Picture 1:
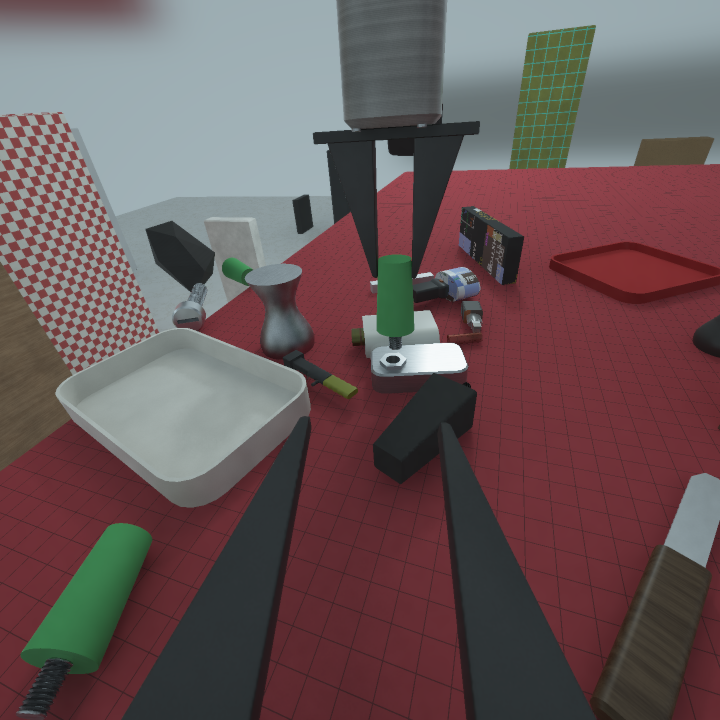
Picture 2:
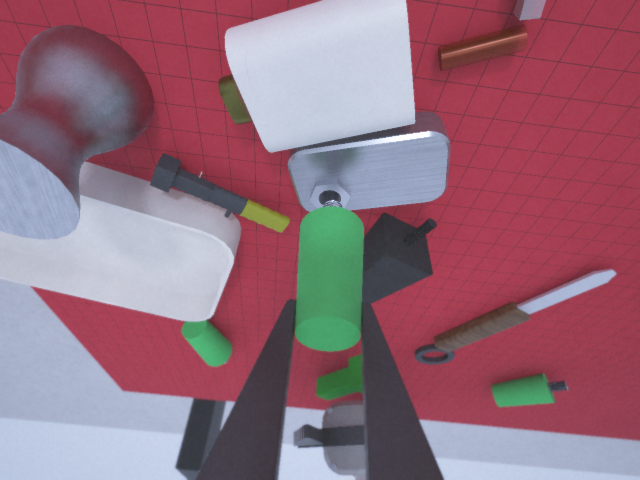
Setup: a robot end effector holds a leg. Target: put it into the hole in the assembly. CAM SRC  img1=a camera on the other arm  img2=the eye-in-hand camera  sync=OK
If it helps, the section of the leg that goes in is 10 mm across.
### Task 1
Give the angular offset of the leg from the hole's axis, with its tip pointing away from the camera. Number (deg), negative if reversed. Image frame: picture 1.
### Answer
-4.2

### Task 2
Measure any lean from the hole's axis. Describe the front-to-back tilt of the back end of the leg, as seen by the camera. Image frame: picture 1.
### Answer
Leaning away from the camera

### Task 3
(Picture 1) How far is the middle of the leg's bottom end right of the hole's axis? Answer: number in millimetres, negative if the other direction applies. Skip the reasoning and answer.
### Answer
2

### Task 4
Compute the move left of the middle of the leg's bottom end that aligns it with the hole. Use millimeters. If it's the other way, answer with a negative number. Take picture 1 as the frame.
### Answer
2

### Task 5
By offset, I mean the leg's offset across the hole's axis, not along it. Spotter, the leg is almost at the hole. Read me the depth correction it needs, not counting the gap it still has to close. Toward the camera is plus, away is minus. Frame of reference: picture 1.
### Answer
+3 mm
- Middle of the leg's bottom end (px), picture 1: (395, 347)
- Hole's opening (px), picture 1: (393, 359)
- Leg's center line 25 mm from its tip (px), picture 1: (395, 316)
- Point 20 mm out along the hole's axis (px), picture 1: (392, 337)
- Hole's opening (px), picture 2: (329, 198)
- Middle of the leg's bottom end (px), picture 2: (332, 208)
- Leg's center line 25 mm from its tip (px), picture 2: (331, 246)
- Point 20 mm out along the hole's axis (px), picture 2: (328, 228)
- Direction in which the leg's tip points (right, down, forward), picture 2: [0.06, -0.71, 0.70]
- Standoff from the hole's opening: 9 mm
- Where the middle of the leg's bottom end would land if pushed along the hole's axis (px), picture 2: (333, 194)
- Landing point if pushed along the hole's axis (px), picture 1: (395, 357)

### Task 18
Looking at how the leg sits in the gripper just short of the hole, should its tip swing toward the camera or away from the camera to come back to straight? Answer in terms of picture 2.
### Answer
Its tip should swing 4.3° toward the camera.

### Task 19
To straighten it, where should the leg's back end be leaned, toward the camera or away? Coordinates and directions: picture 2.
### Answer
It should be leaned away from the camera.
